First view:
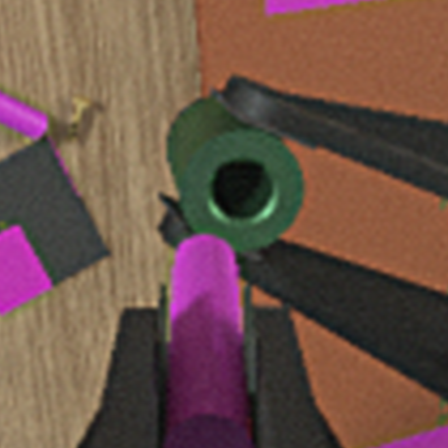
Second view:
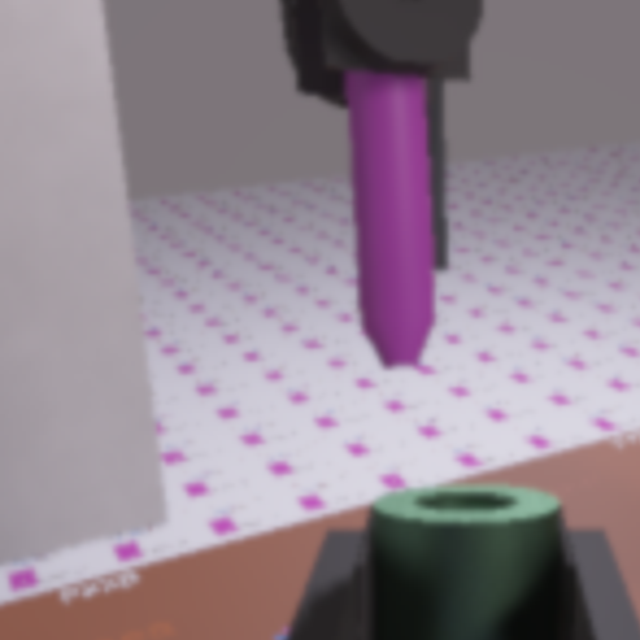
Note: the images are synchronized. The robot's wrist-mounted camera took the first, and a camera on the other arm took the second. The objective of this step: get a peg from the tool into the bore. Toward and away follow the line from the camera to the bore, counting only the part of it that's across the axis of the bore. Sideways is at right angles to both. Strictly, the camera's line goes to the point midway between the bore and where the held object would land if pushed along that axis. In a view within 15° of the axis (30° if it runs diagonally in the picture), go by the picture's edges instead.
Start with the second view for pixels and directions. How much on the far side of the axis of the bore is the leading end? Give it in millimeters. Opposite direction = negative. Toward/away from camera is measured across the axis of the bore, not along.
6.5
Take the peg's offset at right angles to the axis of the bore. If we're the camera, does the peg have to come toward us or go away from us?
toward us
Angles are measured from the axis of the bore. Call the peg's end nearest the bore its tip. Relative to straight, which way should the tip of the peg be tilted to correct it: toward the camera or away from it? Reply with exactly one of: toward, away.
away
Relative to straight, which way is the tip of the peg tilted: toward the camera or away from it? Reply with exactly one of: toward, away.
toward
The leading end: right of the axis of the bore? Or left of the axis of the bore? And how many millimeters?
Left, 8.5 mm
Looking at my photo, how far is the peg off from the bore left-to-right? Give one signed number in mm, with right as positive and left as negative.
-8.5 mm
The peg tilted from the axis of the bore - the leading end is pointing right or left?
Right
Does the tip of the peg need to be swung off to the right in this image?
No.
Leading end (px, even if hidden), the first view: (204, 250)
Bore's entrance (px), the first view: (242, 191)
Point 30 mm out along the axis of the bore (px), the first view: (271, 247)
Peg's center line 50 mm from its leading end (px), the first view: (207, 394)
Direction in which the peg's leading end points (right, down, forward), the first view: [0.00, -0.24, 0.97]
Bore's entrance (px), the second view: (465, 501)
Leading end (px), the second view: (400, 368)
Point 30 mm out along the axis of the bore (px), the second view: (465, 265)
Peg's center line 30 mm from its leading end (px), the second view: (388, 144)
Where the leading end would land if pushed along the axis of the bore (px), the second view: (400, 492)
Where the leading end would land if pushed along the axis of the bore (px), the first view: (194, 219)
